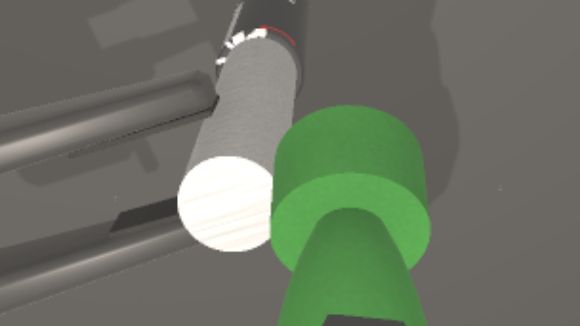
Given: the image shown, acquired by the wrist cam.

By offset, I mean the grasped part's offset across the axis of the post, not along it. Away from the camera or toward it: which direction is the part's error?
Toward the camera.
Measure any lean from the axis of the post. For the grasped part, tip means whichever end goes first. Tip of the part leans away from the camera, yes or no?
No
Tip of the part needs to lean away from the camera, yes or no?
Yes
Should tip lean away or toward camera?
away
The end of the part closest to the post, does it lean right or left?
It leans left.
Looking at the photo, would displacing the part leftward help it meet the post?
Yes
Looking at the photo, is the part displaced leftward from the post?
No
